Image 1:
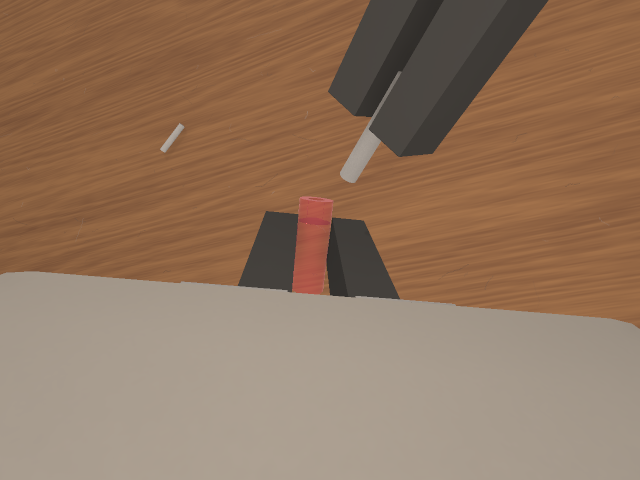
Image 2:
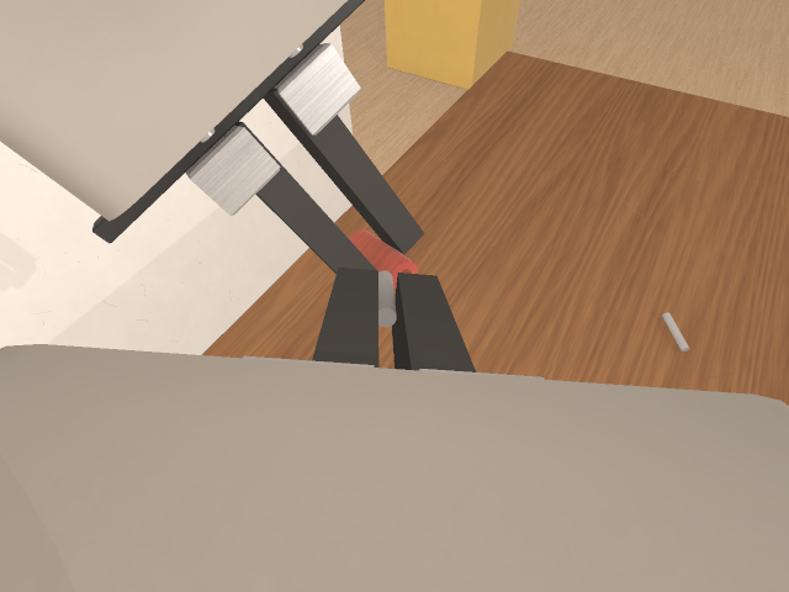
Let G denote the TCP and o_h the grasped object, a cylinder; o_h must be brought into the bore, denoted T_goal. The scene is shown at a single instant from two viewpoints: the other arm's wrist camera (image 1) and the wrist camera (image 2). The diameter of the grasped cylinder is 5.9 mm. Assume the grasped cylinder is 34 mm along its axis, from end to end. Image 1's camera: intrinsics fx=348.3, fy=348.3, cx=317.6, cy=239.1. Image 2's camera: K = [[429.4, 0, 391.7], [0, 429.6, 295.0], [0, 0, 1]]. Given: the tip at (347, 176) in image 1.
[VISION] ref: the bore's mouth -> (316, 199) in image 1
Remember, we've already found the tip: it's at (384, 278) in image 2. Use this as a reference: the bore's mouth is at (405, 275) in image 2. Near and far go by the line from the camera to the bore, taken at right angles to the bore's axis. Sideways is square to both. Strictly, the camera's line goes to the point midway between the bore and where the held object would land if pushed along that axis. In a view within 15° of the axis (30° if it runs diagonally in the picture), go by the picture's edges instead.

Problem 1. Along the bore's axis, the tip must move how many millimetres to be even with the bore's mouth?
10.3 mm

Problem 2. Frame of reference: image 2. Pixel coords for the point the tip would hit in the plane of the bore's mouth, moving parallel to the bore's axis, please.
(369, 266)

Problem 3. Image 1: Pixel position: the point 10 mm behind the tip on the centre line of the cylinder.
(363, 151)

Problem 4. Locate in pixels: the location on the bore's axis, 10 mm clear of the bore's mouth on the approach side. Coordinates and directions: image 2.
(420, 286)

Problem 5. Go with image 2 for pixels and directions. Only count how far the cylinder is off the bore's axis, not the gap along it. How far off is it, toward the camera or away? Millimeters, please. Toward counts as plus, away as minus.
+18.1 mm

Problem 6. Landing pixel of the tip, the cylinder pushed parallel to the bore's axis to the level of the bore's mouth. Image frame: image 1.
(344, 208)

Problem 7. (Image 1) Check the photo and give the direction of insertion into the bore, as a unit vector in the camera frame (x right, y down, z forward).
[-0.10, 0.97, 0.23]

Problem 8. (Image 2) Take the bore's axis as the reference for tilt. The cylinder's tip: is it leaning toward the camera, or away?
away

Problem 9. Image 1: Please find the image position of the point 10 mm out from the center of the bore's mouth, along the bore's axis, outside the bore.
(319, 172)

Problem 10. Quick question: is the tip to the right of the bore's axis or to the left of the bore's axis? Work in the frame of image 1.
right

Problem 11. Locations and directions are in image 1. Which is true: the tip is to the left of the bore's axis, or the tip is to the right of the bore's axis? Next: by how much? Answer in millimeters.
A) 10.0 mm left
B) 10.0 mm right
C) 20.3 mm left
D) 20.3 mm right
B
